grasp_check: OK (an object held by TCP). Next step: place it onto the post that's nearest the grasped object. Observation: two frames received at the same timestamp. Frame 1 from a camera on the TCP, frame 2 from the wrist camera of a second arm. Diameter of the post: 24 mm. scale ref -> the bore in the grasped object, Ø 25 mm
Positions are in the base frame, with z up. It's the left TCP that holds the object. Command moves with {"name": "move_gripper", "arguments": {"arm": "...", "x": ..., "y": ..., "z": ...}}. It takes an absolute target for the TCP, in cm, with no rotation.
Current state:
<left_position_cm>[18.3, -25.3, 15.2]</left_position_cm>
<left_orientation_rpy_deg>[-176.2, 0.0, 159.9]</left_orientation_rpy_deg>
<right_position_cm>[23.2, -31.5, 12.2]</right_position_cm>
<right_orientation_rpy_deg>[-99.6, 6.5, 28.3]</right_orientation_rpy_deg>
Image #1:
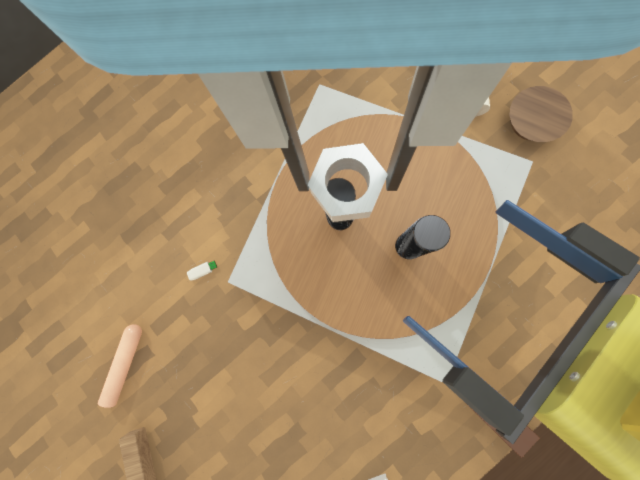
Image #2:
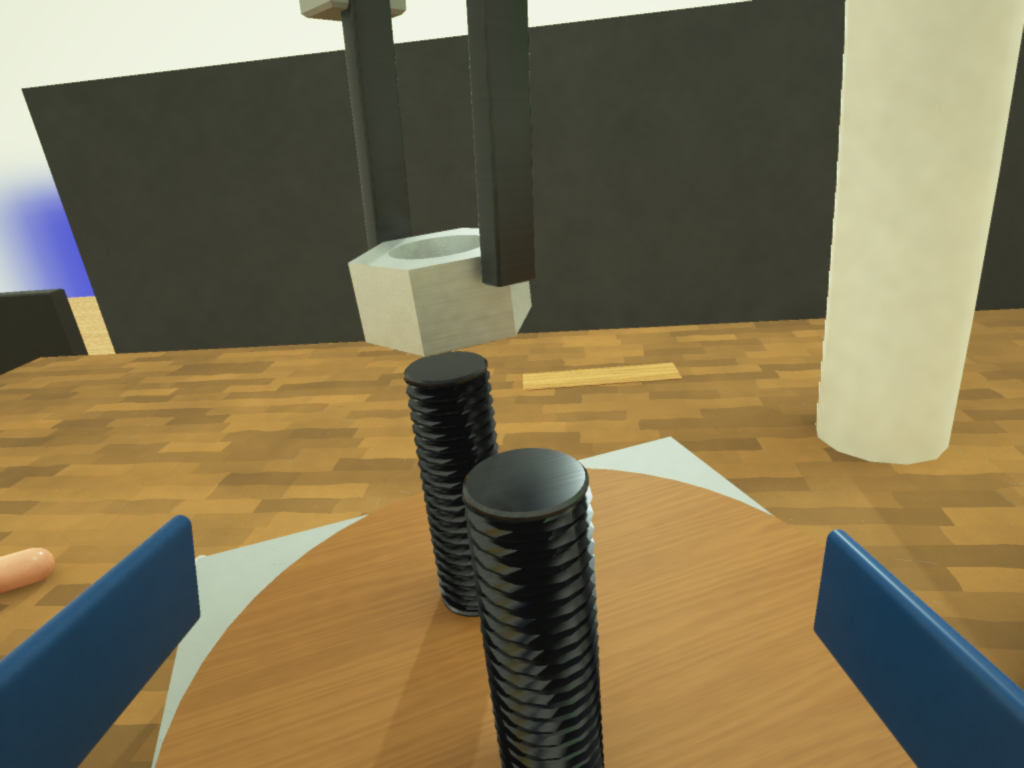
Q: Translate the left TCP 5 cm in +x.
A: {"name": "move_gripper", "arguments": {"arm": "left", "x": 23.3, "y": -25.3, "z": 15.2}}
